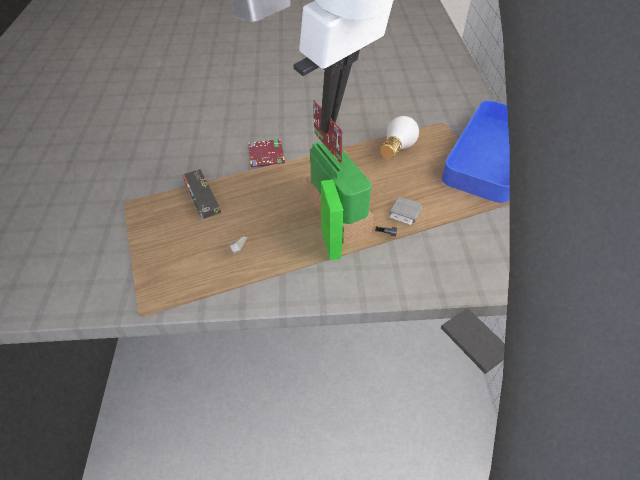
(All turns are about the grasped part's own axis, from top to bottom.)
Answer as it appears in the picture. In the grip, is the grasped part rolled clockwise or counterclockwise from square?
clockwise
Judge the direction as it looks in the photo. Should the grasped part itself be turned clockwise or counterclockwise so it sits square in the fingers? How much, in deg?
counterclockwise, 13°
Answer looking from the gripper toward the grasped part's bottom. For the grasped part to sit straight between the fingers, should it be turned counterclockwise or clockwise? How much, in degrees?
counterclockwise, 13°
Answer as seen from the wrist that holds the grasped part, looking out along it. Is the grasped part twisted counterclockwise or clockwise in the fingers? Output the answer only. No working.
clockwise
